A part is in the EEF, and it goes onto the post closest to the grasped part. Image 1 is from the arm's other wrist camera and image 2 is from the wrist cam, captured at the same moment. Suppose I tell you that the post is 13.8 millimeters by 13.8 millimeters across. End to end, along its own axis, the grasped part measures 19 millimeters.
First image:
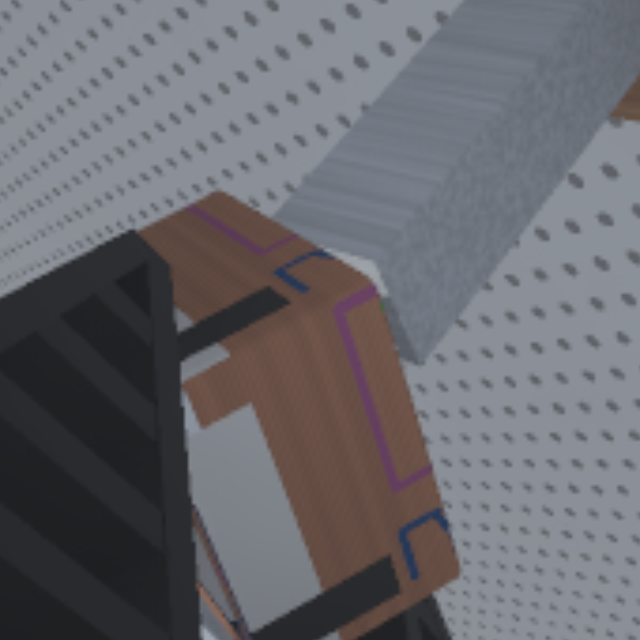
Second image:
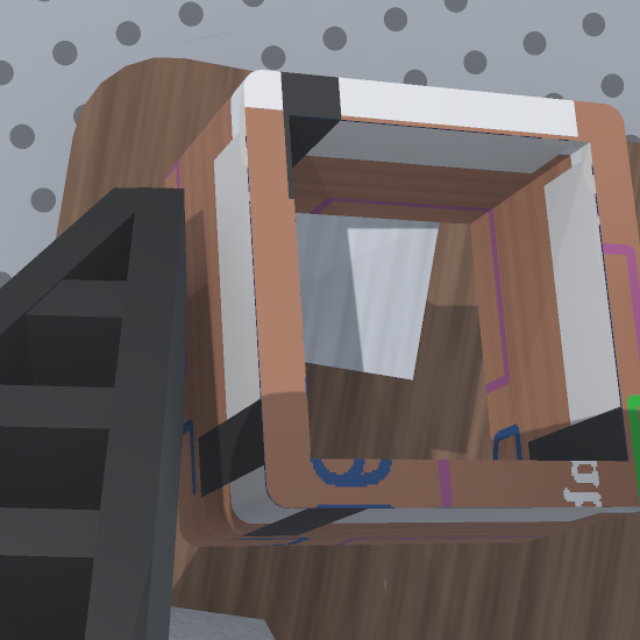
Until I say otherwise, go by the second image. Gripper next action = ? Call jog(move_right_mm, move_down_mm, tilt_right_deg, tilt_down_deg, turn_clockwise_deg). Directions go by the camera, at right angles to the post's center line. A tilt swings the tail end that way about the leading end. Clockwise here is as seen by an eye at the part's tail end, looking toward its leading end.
jog(1.1, -5.5, -13, 17, 9)
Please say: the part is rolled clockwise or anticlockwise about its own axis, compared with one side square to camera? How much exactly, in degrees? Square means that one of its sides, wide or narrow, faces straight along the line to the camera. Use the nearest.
clockwise, 30°
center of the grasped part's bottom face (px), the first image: (338, 374)
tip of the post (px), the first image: (341, 297)
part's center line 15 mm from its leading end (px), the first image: (190, 454)
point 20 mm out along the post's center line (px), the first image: (208, 456)
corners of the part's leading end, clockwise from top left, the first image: (216, 184), (376, 278), (465, 581), (311, 440)
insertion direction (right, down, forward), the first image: [0.64, -0.73, 0.21]
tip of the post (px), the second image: (347, 286)
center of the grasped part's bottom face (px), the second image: (351, 356)
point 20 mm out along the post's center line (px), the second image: (396, 290)
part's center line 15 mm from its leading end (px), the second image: (434, 305)
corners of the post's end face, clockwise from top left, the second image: (281, 191), (439, 220), (412, 379), (254, 353)
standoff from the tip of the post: 7.6 mm
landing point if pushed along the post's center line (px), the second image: (335, 351)
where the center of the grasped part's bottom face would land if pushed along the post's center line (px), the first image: (387, 313)
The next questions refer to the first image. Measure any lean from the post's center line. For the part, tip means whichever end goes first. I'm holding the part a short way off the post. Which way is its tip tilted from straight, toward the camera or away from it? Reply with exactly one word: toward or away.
toward
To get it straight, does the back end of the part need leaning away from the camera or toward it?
Toward the camera
